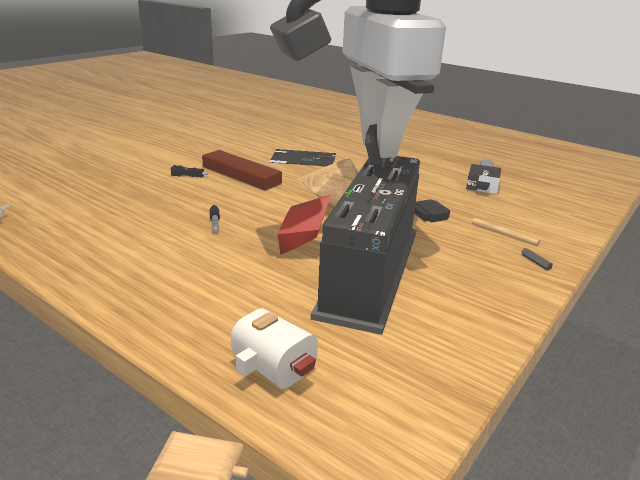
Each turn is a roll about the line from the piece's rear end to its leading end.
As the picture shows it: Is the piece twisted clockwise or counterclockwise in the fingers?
Clockwise

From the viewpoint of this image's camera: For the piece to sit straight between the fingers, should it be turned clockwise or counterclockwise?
Counterclockwise

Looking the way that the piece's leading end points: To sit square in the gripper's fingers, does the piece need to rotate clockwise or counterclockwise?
Counterclockwise
